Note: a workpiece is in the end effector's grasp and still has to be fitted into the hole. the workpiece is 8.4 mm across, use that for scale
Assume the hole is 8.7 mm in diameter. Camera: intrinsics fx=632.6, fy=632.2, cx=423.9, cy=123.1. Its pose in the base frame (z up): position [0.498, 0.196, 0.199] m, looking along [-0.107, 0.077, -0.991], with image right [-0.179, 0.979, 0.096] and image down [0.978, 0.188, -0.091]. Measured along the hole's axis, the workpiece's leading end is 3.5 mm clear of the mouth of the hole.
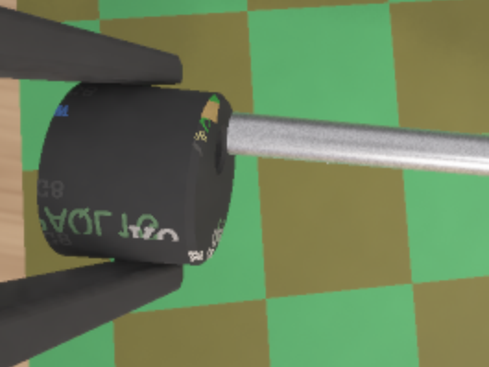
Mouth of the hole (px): x=221, y=149
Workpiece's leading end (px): x=232, y=133
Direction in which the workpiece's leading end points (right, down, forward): [-0.99, -0.09, -0.10]
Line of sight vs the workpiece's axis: 79°
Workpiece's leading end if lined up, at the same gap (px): x=238, y=151
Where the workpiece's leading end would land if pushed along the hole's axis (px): x=213, y=131
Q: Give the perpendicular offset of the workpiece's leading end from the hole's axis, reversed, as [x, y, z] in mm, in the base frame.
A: [3.1, 0.3, -8.3]
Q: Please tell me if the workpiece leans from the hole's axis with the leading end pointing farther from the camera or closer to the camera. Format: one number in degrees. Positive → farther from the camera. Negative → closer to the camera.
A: -1
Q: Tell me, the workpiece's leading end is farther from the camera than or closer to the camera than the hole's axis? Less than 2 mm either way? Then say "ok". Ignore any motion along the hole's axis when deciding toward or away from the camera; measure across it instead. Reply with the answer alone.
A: Closer
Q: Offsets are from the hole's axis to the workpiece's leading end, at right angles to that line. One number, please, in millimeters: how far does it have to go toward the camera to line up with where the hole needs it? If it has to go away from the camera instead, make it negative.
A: -8.2 mm
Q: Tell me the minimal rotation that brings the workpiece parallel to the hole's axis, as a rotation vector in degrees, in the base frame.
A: [1, 0, 0]
